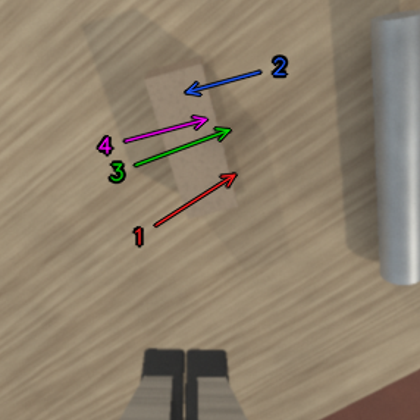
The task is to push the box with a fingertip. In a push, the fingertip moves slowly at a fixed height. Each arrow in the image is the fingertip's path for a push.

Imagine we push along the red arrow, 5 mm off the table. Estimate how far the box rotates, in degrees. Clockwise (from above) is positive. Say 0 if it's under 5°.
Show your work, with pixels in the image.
The push goes from (155, 225) to (234, 175).
In the image, it goes mostly right.
The center of mass is at (194, 139). Projected to the push's height, it's at (194, 134).
The push's line passes below the center of mass.
Pushing right, below the center of mass, turns it counterclockwise.
Answer: -37
